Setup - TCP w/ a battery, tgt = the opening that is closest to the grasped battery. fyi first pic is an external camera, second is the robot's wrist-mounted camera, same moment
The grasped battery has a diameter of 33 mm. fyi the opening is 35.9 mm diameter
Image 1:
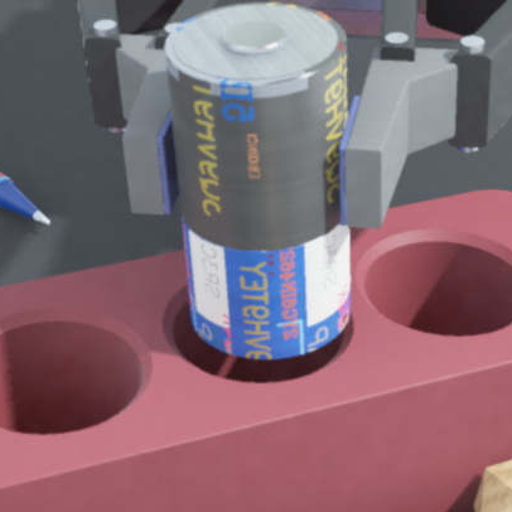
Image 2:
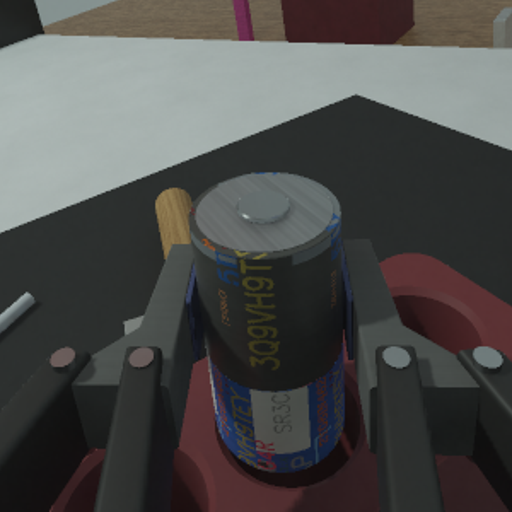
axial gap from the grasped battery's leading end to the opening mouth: 2.4 mm
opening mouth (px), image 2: (289, 411)
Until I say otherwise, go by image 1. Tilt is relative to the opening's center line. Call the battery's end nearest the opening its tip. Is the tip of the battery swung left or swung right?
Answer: It's swung right.
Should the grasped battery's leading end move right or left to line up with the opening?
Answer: left
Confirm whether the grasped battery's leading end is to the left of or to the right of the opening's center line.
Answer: right
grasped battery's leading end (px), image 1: (270, 311)
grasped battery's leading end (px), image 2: (279, 409)
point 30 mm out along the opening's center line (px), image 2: (274, 323)
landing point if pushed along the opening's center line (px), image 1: (270, 320)
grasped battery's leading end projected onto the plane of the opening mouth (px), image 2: (280, 416)
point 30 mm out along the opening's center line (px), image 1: (261, 199)
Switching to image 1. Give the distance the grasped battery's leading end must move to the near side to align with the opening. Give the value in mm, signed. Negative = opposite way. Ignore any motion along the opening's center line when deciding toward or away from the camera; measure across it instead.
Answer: +0.7
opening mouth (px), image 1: (258, 321)
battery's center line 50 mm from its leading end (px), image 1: (258, 94)
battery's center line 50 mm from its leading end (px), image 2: (266, 250)
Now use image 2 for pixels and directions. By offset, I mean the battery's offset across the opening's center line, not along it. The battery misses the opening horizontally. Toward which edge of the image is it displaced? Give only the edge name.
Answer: left
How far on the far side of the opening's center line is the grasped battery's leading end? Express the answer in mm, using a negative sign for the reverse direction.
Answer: -0.7
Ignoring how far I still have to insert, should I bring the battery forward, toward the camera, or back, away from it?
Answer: I should bring it back.
